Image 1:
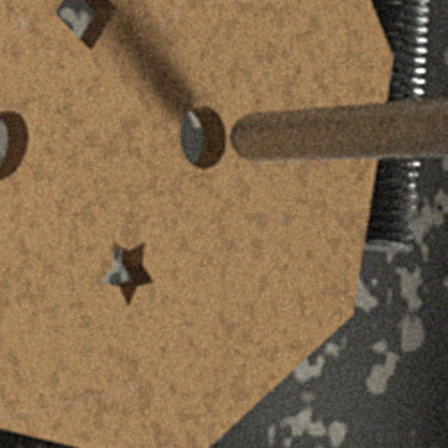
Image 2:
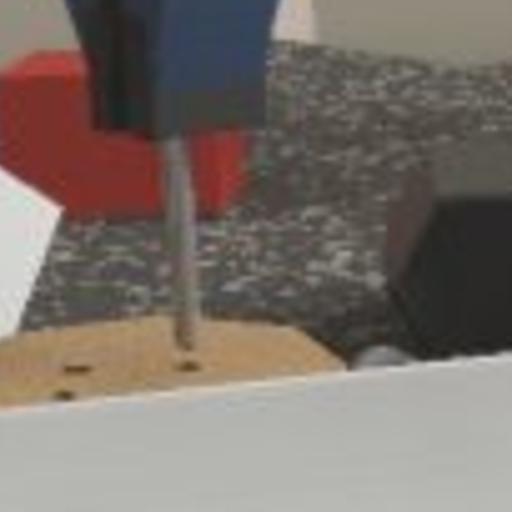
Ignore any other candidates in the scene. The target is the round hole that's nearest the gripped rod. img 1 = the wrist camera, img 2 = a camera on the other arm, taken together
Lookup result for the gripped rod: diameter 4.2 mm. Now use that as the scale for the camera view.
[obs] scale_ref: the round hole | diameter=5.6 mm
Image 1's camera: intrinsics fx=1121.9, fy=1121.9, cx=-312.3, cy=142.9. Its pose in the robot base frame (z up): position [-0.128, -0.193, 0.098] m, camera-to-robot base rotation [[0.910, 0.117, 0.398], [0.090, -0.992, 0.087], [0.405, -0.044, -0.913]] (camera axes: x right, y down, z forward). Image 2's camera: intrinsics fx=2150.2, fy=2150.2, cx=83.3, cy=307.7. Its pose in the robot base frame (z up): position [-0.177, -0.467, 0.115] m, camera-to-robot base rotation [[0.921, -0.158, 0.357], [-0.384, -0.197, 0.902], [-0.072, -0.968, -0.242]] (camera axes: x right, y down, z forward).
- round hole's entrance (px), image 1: (203,137)
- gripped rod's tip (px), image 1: (236,138)
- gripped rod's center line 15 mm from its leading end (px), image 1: (409,128)
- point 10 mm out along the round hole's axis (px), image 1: (306,131)
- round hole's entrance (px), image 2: (183,367)
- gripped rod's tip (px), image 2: (188,349)
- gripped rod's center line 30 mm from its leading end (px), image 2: (175,155)
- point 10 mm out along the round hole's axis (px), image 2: (179,303)
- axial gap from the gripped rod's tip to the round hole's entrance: 2.7 mm
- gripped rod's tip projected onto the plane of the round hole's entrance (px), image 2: (189,366)
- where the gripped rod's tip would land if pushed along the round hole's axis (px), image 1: (210,139)
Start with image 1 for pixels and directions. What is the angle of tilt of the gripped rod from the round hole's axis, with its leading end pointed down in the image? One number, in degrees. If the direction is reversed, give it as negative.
0
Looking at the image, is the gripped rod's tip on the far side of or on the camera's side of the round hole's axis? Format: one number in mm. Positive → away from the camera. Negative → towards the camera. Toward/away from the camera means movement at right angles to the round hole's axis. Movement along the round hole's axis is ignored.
0.8
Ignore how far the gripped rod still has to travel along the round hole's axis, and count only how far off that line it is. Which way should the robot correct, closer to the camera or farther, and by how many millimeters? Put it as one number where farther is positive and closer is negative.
-0.8 mm
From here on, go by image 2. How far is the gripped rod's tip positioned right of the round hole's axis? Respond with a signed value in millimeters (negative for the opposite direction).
0.8
